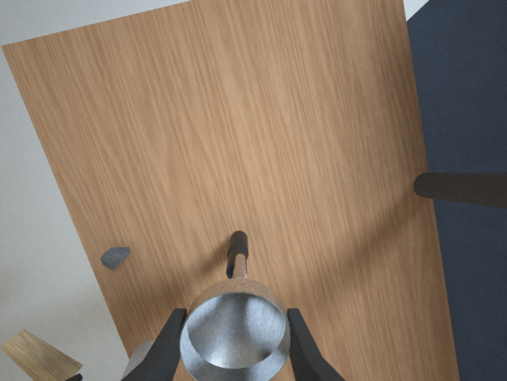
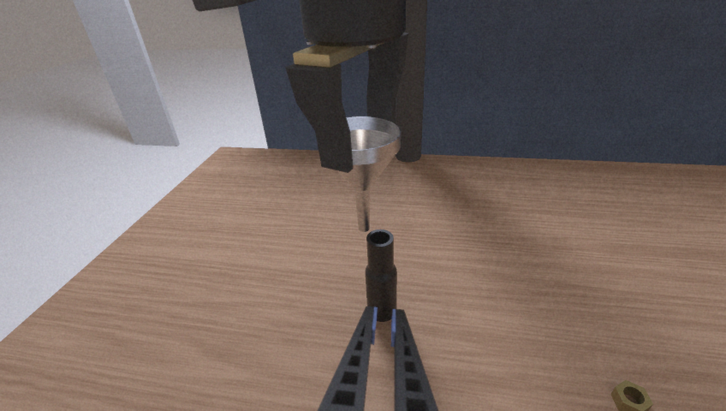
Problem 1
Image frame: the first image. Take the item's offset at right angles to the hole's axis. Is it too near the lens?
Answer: Yes

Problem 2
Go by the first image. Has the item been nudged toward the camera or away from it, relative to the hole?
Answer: Toward it

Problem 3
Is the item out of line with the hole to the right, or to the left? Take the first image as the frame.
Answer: right

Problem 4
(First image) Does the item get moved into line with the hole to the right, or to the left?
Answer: left
